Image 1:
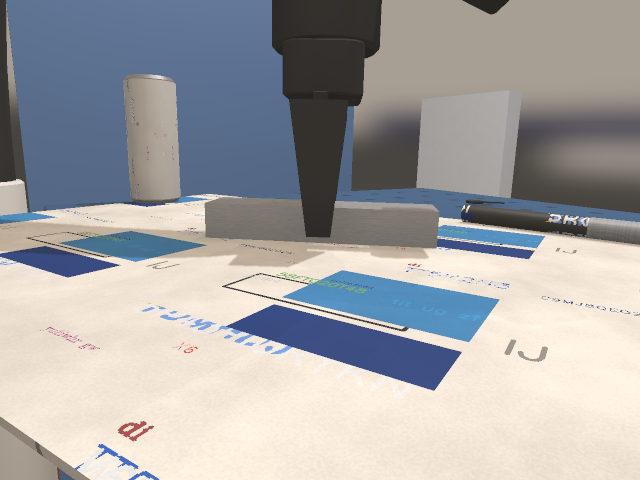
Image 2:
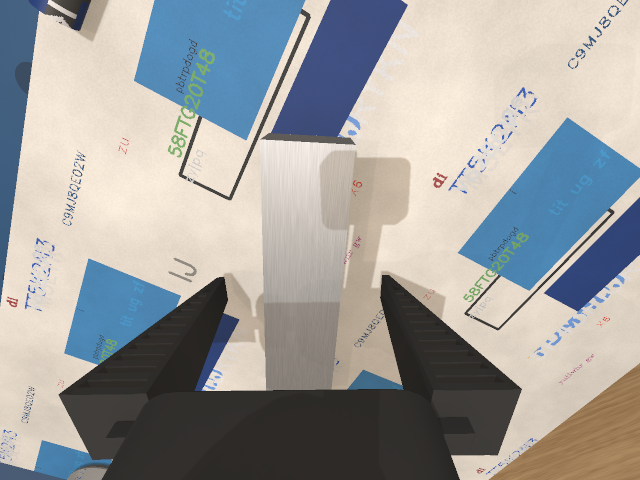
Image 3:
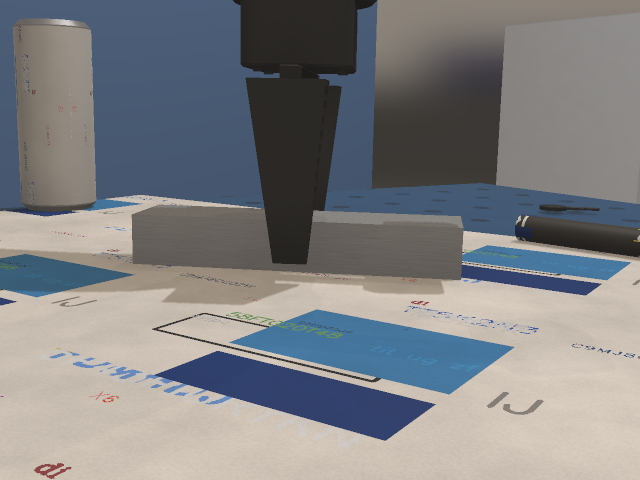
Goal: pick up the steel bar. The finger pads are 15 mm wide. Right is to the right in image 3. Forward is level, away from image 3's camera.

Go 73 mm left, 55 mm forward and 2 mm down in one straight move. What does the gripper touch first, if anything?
The steel bar
